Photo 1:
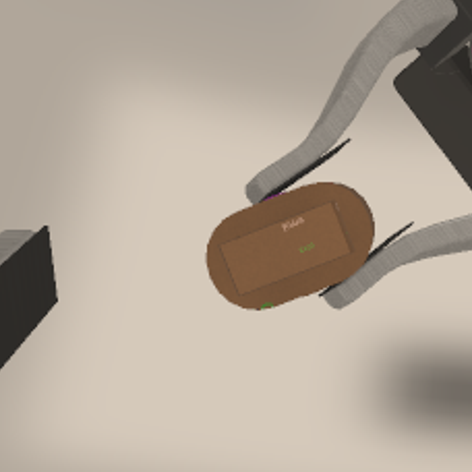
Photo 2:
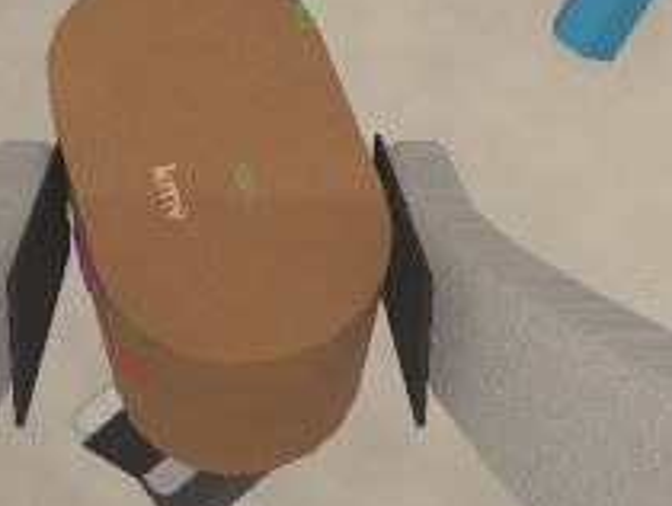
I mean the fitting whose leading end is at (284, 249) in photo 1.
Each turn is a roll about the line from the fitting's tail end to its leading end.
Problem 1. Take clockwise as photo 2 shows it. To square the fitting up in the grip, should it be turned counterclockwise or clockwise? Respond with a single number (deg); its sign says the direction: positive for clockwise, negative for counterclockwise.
16
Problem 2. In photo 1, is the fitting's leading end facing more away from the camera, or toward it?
toward
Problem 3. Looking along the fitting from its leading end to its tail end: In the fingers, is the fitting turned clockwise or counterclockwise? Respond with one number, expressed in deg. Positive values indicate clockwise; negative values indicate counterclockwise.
16
